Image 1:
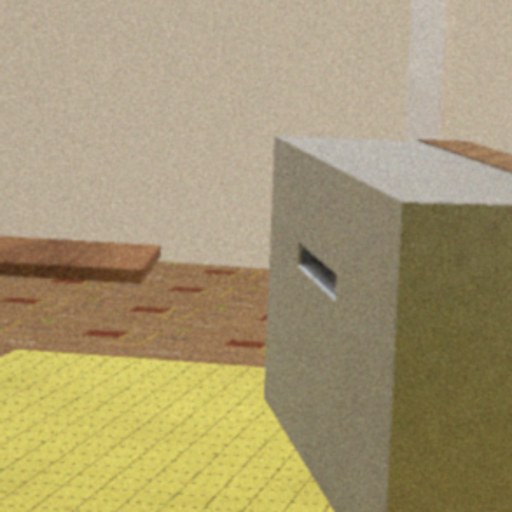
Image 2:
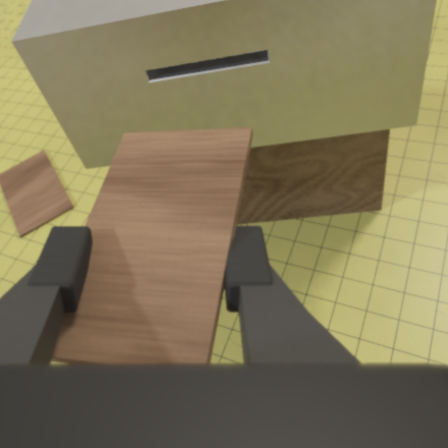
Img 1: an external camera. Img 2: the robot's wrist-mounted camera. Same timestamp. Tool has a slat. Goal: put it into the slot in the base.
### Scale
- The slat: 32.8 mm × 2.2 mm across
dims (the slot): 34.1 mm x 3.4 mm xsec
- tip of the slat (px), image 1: (152, 263)
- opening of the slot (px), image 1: (315, 269)
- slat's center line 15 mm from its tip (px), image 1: (56, 257)
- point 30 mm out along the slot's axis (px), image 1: (127, 267)
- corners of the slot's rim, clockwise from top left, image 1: (299, 244), (335, 276), (334, 298), (298, 264)
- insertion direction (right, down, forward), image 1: [0.95, 0.02, 0.32]
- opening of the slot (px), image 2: (206, 66)
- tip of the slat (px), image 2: (186, 132)
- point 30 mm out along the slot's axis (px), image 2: (203, 142)
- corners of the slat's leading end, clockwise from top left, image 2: (124, 132), (251, 126), (253, 133), (127, 138)
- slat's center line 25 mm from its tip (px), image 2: (161, 213)
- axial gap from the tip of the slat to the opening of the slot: 25.8 mm
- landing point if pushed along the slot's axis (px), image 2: (191, 69)
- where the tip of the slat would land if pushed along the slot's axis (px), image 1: (311, 265)

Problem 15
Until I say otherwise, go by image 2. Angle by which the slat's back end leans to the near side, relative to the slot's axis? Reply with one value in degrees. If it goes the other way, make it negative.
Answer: -1

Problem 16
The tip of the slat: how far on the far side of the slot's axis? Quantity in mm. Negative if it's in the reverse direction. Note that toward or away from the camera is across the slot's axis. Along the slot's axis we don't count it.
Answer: +1.1

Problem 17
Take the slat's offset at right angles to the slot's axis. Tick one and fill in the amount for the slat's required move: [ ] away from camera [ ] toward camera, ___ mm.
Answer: Toward camera, 1.1 mm

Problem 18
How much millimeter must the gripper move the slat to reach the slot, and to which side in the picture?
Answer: 4.2 mm to the right

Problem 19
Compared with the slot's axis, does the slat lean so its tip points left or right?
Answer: right

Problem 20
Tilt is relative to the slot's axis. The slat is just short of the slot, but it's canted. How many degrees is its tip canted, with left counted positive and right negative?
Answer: -10°

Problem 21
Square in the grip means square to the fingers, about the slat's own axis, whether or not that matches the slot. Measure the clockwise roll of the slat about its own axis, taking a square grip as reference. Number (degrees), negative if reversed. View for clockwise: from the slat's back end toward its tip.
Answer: -14

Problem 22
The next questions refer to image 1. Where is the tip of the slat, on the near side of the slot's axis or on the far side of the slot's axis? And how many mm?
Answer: far side, 4.3 mm

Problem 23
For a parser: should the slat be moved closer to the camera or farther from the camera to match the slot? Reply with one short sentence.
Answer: It should be moved closer to the camera.
